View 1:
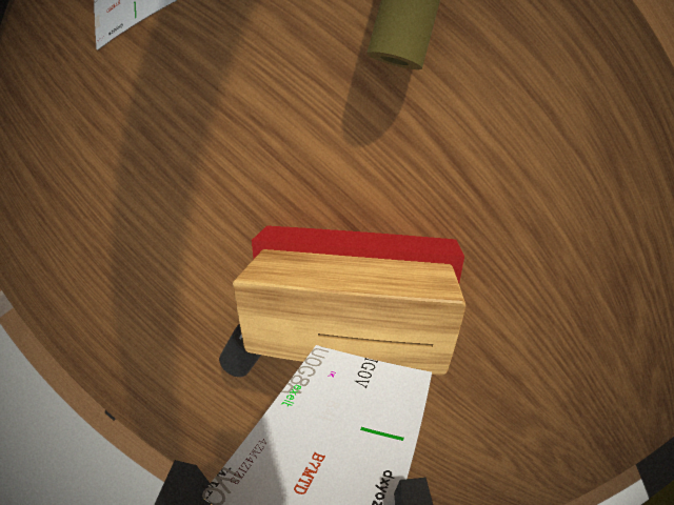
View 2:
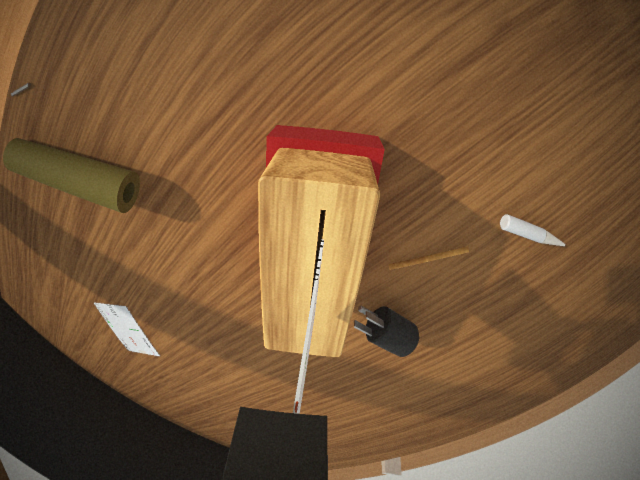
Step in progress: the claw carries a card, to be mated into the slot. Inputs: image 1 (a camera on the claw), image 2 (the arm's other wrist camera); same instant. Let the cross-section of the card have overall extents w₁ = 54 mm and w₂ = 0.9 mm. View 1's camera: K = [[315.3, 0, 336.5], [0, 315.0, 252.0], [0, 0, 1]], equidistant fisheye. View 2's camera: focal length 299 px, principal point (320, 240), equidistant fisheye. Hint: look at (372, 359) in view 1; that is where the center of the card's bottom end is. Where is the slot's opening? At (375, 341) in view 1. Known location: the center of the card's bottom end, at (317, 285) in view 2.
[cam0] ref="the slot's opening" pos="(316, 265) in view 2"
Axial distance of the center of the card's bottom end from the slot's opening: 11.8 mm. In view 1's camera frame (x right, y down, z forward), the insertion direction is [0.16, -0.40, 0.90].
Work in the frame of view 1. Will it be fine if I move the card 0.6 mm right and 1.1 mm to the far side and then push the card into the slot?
Not yet. That move goes the wrong way. Tilt the card's tail end 11.7° right and 2.4° to the far side, pivoting on its tip. Shift the card 0.6 mm right and 1.1 mm to the near side. Then slide it straight in.
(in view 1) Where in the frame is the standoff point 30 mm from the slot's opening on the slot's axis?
(370, 388)
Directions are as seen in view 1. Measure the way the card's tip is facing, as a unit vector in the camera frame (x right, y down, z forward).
[0.36, -0.34, 0.87]
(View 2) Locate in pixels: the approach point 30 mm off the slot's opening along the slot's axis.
(311, 318)
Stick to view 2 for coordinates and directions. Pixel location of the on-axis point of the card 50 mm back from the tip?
(297, 409)
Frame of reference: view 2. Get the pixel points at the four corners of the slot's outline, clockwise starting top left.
(320, 210), (325, 211), (313, 308), (309, 307)
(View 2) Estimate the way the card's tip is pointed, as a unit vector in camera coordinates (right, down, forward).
[0.12, -0.71, 0.69]
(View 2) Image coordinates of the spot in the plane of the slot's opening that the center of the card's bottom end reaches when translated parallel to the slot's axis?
(319, 267)
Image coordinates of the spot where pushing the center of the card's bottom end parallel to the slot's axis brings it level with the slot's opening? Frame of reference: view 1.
(374, 342)
